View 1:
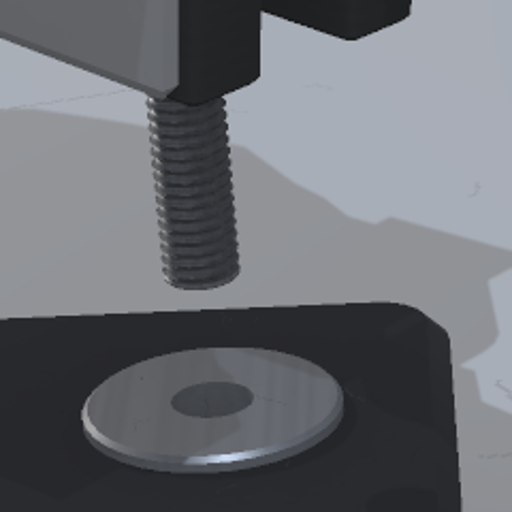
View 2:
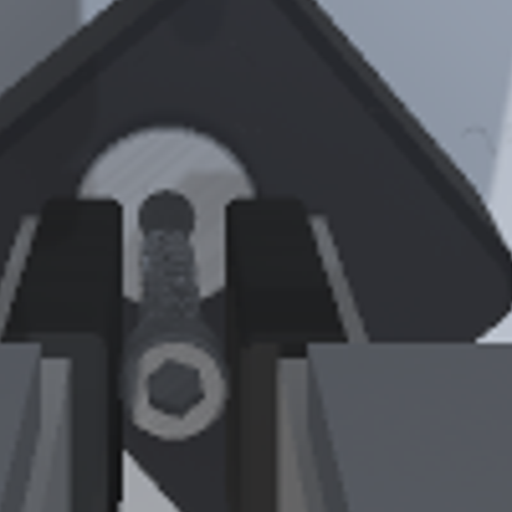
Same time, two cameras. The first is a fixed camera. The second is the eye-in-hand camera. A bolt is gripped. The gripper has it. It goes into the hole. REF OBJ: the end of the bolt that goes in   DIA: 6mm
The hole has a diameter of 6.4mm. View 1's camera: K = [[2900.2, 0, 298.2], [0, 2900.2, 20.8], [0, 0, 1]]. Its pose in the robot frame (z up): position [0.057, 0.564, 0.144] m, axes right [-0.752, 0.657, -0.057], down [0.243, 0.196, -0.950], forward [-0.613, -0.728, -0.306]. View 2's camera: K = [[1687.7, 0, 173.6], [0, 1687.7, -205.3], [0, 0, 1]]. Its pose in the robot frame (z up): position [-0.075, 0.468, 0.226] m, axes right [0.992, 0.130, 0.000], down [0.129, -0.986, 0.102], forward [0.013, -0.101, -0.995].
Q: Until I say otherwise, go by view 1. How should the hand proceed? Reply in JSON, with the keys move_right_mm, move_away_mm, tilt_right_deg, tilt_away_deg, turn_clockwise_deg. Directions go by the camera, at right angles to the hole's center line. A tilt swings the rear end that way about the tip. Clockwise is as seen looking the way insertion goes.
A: {"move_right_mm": 0.1, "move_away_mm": -0.1, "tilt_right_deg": 1, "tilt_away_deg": 1, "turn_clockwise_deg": 0}
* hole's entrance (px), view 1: (212, 399)
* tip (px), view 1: (202, 275)
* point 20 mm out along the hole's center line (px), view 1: (194, 154)
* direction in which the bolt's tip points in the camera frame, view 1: [0.07, 0.94, 0.33]
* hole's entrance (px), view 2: (166, 218)
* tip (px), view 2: (166, 255)
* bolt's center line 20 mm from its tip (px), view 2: (171, 336)
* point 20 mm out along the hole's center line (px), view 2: (165, 291)
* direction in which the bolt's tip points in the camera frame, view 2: [-0.03, -0.10, 0.99]
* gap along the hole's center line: 10 mm
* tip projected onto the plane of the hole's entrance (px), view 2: (166, 220)
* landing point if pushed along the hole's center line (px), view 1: (210, 398)
